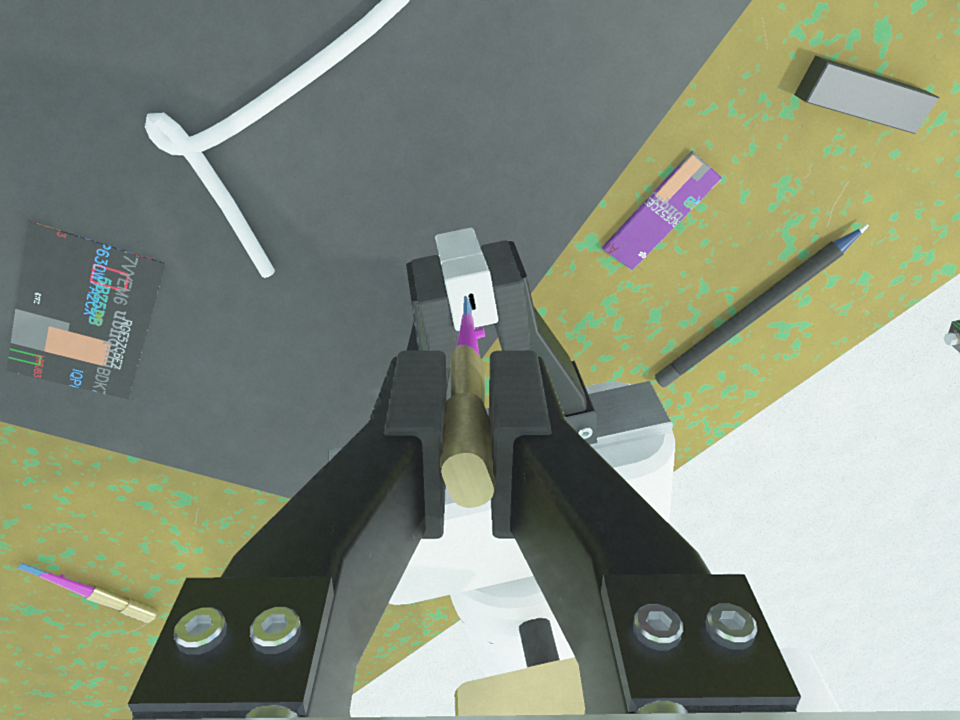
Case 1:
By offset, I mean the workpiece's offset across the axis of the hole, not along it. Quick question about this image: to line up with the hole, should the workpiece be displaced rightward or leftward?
It should be displaced rightward.
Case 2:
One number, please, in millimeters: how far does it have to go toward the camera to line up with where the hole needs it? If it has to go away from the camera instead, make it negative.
-3.6 mm
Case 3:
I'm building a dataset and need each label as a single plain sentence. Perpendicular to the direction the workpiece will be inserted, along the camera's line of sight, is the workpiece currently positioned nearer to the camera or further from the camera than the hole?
It is positioned nearer to the camera.
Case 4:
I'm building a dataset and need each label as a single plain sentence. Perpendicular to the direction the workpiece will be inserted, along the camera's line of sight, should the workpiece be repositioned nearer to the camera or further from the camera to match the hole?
It should be repositioned further from the camera.
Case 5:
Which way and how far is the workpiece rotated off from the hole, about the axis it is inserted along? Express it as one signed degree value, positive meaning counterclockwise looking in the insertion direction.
+7.8°
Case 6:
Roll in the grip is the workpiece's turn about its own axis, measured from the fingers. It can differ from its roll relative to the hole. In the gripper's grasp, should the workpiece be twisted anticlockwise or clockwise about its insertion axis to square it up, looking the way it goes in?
Clockwise
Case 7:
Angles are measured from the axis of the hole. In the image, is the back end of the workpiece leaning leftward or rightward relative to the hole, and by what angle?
Leftward, 4.8°
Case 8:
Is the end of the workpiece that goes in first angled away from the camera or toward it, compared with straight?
away
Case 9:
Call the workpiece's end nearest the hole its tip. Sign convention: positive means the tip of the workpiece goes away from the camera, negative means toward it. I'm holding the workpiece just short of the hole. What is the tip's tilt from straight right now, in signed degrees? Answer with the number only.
7.7
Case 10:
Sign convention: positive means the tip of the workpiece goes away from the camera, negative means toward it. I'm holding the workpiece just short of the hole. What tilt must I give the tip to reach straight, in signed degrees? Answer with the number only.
-7.7
